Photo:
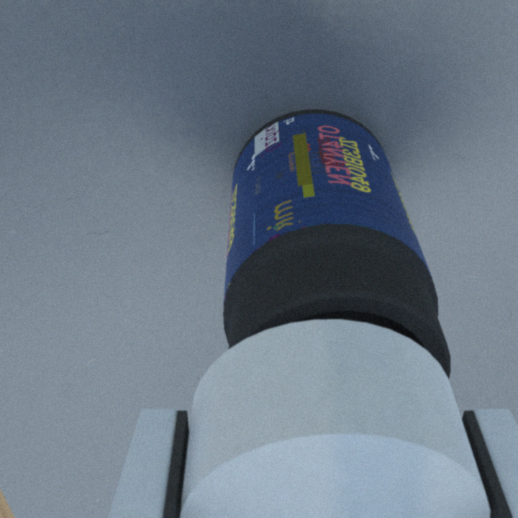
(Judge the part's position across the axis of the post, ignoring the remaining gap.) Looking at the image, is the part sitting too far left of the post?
Yes
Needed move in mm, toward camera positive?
2 mm
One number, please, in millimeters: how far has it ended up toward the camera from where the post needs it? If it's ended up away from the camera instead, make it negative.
-2 mm
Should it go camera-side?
Yes.
